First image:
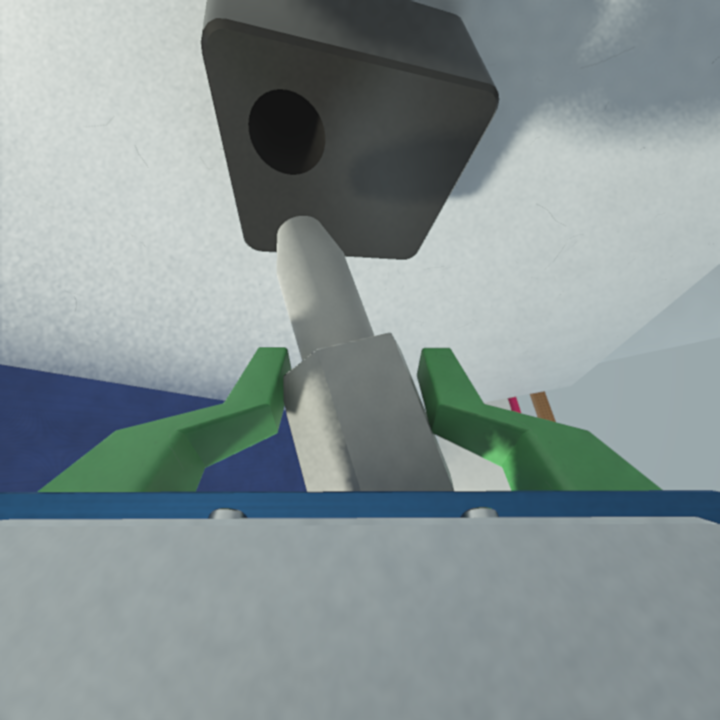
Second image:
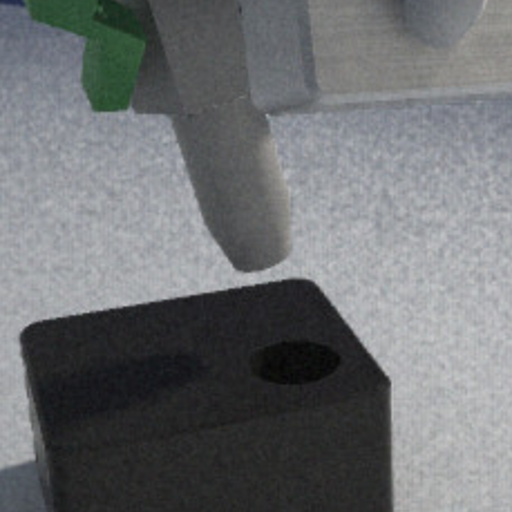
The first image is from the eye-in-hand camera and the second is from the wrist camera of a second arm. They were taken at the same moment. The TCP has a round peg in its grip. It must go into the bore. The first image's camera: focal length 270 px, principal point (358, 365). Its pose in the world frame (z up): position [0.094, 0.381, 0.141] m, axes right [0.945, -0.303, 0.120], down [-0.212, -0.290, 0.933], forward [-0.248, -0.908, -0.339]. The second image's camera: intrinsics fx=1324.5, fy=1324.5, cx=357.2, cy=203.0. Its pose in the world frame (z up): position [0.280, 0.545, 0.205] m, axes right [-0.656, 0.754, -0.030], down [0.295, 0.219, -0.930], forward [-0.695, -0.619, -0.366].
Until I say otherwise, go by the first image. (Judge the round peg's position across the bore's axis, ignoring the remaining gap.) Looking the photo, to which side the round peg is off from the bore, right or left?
Right
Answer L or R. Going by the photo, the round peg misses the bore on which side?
R
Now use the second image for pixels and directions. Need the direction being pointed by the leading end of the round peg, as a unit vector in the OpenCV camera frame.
[0.24, 0.89, 0.39]
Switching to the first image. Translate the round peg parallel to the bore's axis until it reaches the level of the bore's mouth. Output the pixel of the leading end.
(297, 186)
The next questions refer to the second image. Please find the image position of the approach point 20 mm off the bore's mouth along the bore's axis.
(290, 291)
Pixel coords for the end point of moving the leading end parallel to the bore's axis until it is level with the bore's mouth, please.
(267, 338)
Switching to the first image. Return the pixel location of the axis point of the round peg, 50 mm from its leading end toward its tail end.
(346, 370)
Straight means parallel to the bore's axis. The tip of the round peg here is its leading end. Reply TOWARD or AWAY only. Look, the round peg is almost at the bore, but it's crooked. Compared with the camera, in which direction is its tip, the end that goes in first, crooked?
TOWARD
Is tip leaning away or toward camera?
toward
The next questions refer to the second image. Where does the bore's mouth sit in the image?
(294, 362)
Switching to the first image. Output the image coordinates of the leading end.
(300, 235)
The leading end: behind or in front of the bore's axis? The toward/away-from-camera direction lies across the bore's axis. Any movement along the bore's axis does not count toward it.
behind
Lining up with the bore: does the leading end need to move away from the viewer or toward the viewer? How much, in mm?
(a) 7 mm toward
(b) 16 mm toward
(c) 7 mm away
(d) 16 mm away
b
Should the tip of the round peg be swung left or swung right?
It should be swung right.
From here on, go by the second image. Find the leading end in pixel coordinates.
(262, 257)
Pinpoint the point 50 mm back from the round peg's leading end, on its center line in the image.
(206, 79)
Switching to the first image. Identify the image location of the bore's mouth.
(288, 137)
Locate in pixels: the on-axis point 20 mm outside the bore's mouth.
(290, 182)
